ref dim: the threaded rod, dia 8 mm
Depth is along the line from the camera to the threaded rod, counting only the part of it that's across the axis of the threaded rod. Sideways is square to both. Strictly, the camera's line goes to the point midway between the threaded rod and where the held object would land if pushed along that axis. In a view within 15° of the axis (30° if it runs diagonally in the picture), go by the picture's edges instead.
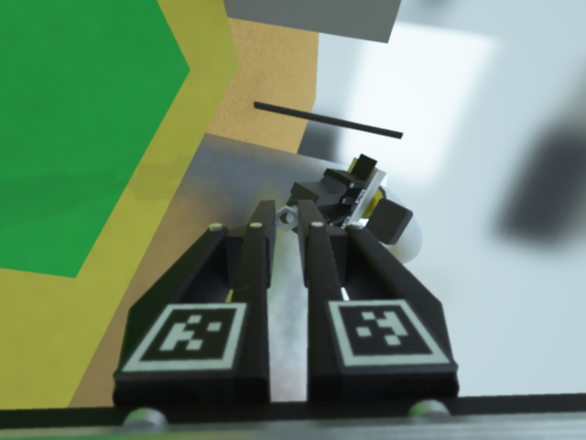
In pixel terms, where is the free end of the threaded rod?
(292, 218)
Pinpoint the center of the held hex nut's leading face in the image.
(286, 216)
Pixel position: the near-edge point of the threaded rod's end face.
(294, 212)
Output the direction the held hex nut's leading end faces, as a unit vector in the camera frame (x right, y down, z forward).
[-0.03, -0.30, 0.95]
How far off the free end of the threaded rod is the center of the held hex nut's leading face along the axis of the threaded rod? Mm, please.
7 mm
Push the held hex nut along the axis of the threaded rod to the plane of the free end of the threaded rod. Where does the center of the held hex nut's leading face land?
(287, 213)
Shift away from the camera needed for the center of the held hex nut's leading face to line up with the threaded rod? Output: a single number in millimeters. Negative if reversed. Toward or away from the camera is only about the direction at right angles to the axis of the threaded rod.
2
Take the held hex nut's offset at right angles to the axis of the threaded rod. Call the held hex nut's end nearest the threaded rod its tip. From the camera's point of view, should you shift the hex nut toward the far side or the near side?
The far side
